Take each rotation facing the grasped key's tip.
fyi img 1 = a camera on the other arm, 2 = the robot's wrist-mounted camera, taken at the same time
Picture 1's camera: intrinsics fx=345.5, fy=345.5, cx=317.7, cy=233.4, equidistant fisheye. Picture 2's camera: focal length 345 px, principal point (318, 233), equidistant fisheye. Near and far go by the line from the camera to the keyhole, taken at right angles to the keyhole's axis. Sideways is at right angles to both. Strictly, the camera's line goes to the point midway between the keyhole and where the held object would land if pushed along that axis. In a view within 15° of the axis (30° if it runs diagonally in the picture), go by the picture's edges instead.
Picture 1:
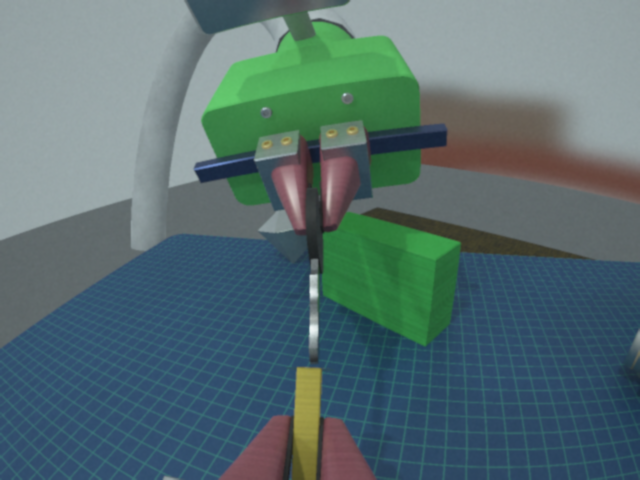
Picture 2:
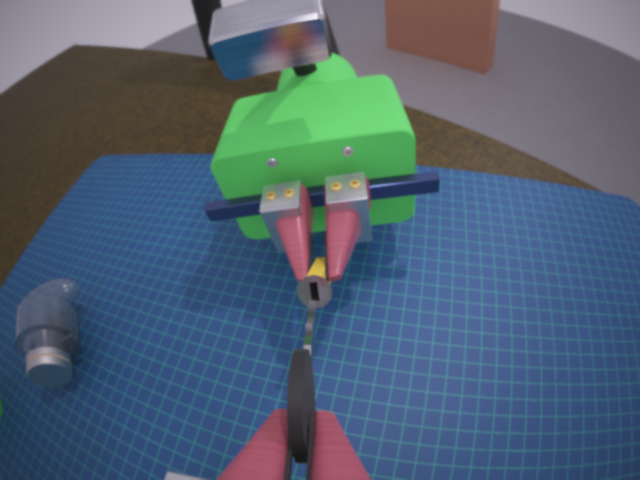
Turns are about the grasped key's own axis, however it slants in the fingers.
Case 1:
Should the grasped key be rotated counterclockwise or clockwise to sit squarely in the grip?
counterclockwise
